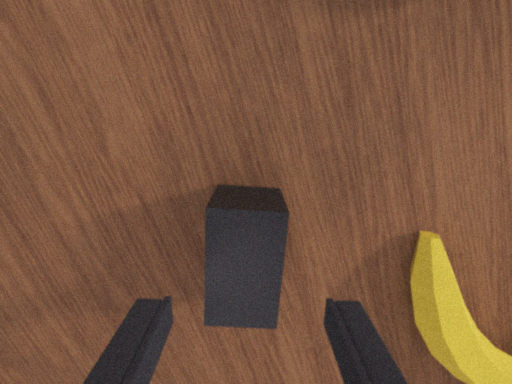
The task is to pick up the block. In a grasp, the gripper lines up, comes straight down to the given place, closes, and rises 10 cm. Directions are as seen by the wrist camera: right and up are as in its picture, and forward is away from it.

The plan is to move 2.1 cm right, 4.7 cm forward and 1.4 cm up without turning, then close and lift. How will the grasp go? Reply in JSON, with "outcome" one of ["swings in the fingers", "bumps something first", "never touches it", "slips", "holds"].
{"outcome": "bumps something first"}

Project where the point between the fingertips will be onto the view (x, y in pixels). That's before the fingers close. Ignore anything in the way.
[289, 246]

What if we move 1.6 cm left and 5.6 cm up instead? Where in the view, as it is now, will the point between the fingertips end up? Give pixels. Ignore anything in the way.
[207, 160]

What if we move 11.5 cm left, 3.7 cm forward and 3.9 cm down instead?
[31, 351]
